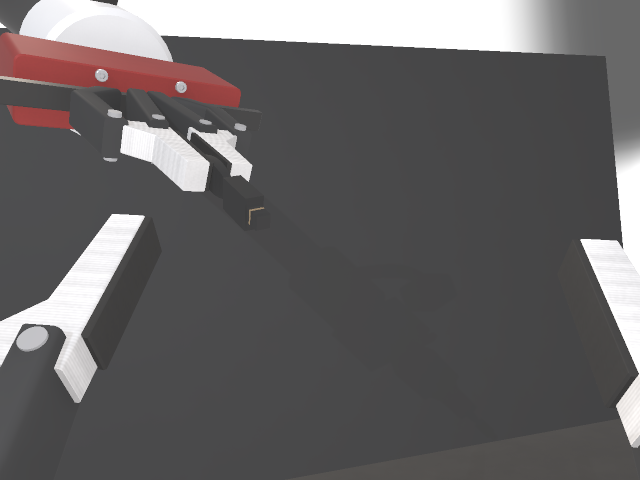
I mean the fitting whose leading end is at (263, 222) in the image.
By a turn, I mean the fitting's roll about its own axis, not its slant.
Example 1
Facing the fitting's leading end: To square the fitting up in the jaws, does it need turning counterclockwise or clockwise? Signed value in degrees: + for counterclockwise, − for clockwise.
-11
